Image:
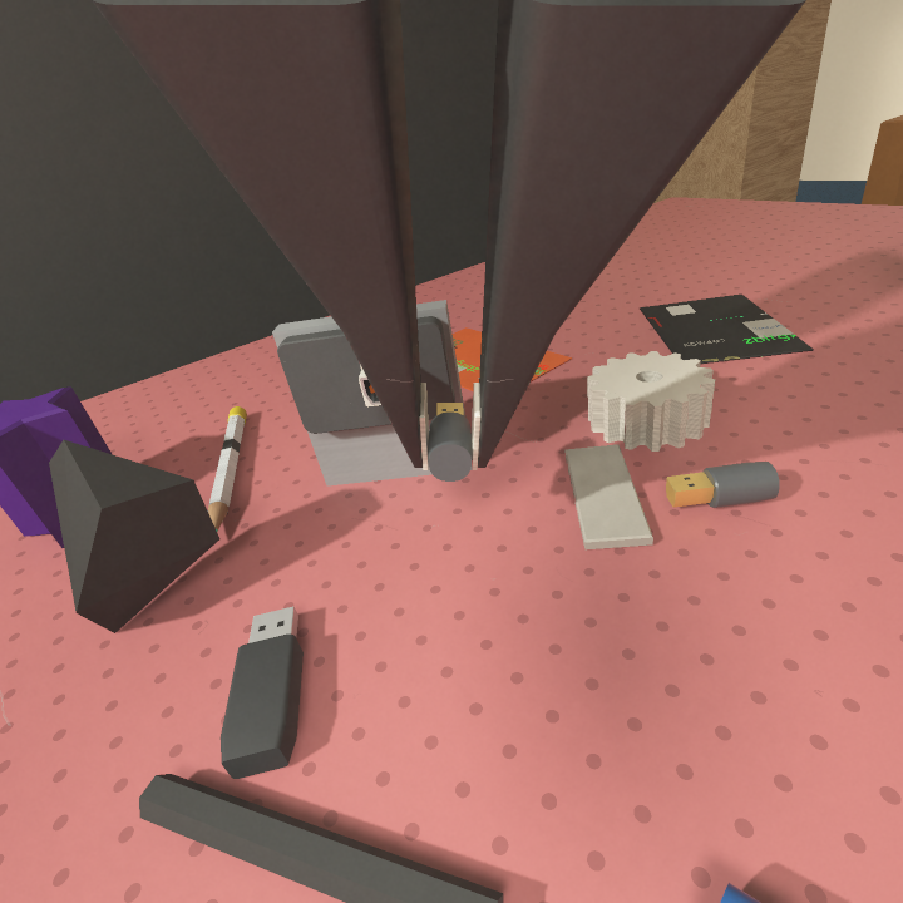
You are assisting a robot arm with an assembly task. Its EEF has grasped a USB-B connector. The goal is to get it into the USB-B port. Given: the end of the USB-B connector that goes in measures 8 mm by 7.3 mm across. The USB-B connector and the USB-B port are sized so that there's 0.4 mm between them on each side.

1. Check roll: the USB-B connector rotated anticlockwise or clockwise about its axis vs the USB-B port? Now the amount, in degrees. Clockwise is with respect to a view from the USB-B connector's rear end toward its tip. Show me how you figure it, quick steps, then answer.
Across its tip, its midline runs from (437, 412) to (462, 412)
Matched to the USB-B port, that would run from (437, 414) to (462, 410)
So it's rolled about 9° clockwise
=> Clockwise, 9 degrees

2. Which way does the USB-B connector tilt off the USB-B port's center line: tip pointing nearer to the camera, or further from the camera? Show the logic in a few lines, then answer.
If it were straight, the USB-B connector would be seen about 30° from end-on
It's seen about 26° from end-on
Its rear end leans 30 - 26 = 4° nearer to the camera, so its tip points further from the camera
=> Further

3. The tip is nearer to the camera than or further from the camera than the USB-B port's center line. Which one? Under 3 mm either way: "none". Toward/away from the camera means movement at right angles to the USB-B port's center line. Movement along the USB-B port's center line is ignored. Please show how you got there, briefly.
Tip at (450, 412), USB-B port at (379, 389)
Gap along the axis ≈ 1.5 mm
Pushed straight in, it lands at (450, 410)
Its miss has a component of 6.6 px further from the camera
Scale that way ≈ 2.77 px/mm
Offset = 6.6 / 2.77 = 2.4 mm
=> none

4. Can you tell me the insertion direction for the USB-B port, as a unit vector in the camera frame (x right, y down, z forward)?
[0.03, -0.55, 0.83]

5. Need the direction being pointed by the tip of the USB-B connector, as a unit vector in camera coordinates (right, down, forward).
[0.00, -0.51, 0.86]
